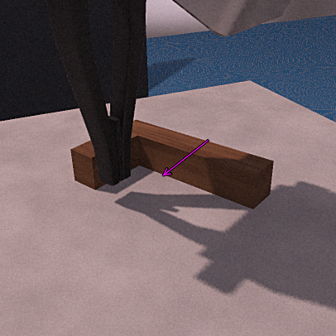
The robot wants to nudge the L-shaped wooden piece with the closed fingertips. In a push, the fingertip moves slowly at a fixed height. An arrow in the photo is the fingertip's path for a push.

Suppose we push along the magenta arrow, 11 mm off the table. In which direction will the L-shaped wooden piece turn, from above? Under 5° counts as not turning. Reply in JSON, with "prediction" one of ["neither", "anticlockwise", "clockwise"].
{"prediction": "clockwise"}
